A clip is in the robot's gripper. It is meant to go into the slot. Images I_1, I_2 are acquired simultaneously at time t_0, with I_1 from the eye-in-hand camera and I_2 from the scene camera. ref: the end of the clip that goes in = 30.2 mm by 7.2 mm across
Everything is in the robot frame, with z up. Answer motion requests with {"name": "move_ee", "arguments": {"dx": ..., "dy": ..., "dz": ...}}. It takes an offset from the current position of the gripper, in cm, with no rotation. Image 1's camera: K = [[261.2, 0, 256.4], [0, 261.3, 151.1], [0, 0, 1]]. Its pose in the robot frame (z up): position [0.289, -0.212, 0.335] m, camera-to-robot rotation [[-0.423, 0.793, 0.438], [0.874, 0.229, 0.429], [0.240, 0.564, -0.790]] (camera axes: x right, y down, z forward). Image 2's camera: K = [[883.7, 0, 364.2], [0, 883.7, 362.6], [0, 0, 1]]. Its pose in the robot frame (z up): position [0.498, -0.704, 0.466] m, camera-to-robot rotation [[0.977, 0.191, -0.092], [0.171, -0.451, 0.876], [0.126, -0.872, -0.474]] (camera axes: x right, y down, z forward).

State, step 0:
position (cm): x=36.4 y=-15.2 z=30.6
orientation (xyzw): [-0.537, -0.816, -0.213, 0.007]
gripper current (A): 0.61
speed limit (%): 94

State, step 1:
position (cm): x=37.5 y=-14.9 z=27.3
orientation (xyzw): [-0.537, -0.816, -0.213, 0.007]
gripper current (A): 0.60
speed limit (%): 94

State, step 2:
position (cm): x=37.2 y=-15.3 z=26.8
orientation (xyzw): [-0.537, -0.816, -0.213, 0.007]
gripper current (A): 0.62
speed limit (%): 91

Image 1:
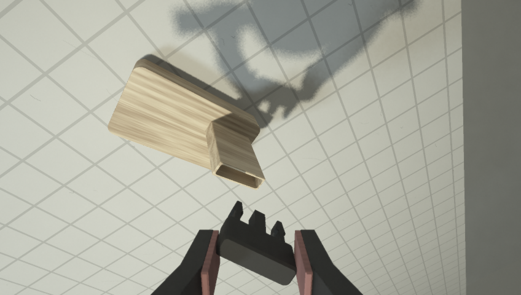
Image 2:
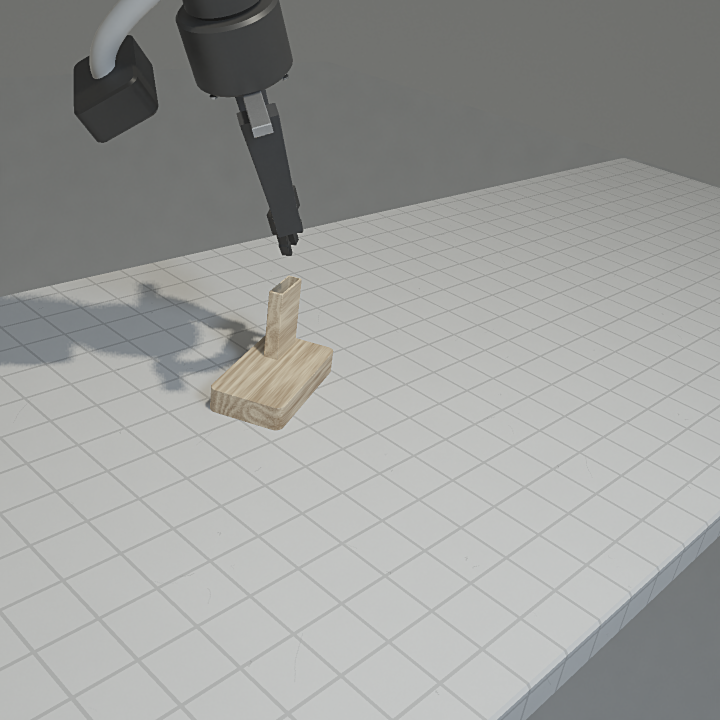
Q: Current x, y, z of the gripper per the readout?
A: x=37.2 y=-15.3 z=26.8

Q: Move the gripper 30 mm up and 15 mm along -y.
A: {"name": "move_ee", "arguments": {"dx": 0.0, "dy": -1.5, "dz": 3.0}}
